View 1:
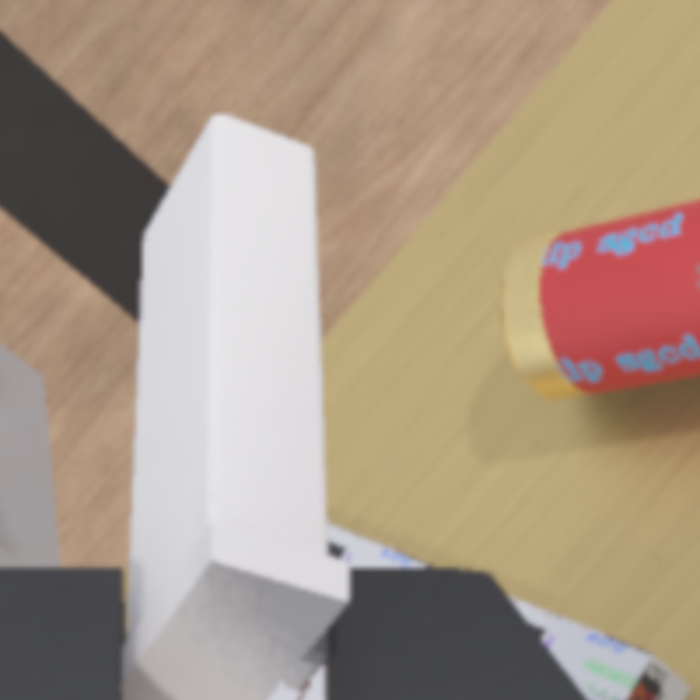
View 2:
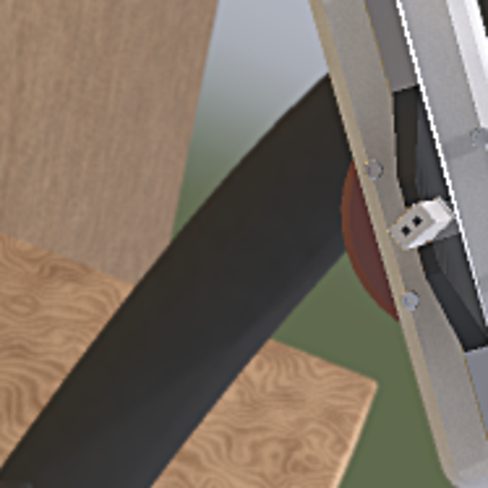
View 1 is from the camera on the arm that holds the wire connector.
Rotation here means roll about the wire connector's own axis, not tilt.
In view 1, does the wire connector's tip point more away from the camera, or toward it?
away
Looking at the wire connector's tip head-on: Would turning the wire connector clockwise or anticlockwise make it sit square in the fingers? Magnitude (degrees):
clockwise, 25°
